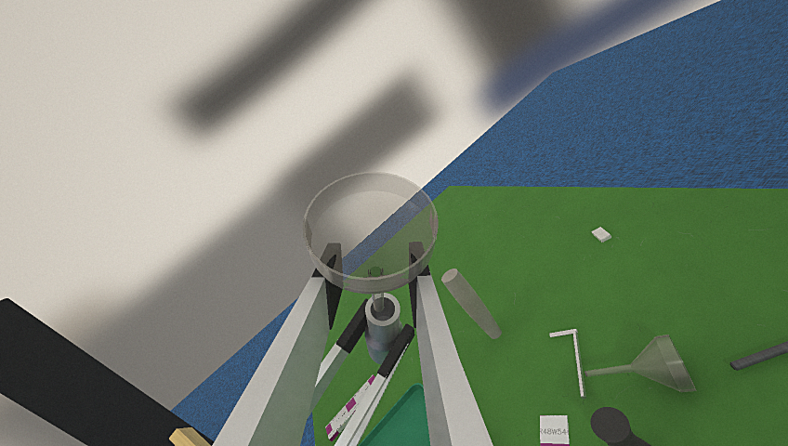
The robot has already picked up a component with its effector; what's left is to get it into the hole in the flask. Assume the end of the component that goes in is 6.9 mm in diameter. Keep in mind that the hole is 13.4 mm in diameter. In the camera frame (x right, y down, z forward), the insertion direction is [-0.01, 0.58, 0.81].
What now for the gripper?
It's lined up and straight, so guide it straight in.
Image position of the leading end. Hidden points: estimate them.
(378, 307)
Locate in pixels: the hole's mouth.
(382, 308)
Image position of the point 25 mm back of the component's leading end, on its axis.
(377, 287)
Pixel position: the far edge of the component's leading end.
(378, 302)
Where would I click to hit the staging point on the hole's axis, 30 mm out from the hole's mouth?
(381, 284)
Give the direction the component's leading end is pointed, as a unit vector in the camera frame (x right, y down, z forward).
[-0.01, 0.58, 0.81]
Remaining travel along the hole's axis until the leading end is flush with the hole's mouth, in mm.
0.2 mm
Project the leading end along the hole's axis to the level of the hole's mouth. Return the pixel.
(378, 307)
